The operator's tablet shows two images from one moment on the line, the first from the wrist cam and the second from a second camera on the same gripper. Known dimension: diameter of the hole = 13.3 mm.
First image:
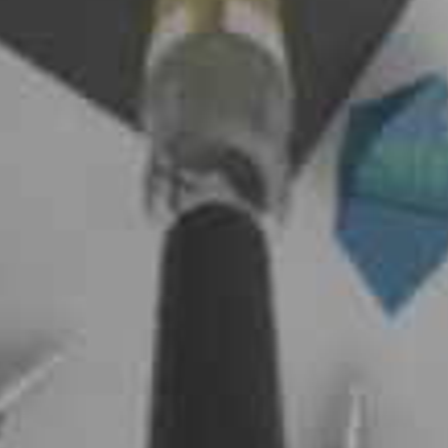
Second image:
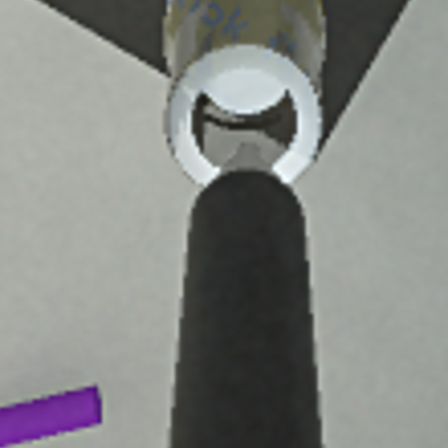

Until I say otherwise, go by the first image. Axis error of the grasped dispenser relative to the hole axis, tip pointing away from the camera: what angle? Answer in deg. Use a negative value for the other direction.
-0.8

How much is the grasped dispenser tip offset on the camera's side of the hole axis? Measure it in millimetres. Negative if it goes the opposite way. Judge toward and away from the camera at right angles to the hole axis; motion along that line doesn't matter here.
+2.7

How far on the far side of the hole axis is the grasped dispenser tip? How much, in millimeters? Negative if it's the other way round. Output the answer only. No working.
-2.7
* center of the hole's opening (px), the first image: (217, 192)
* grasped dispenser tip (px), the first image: (215, 180)
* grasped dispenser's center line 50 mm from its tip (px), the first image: (216, 418)
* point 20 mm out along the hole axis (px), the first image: (217, 267)
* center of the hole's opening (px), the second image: (244, 121)
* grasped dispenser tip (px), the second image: (247, 151)
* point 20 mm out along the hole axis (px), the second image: (244, 197)
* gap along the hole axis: 2.4 mm
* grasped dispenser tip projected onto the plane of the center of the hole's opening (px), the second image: (247, 143)
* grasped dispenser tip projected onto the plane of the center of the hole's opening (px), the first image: (215, 172)
